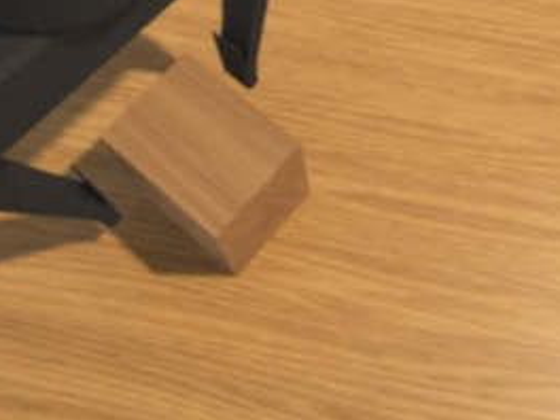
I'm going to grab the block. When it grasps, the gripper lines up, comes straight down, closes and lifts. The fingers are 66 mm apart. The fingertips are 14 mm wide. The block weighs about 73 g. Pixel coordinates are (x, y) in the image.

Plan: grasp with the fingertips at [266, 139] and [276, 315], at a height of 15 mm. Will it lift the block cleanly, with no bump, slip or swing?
No.
